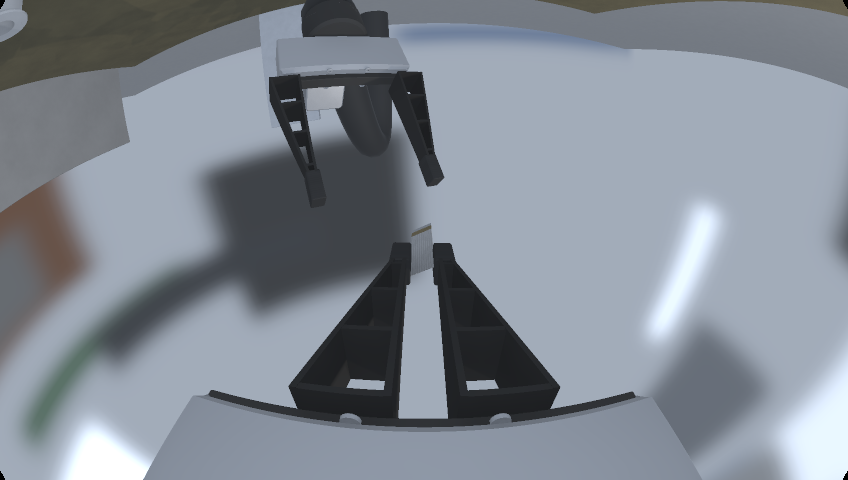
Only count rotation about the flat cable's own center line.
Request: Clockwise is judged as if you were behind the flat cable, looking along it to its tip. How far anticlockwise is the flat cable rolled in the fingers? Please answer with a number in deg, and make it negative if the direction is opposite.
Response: 25.6
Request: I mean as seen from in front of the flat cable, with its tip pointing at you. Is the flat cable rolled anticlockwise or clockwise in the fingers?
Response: Clockwise
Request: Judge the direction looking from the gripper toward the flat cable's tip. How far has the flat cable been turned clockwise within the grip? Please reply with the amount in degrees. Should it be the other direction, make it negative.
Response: -25.6
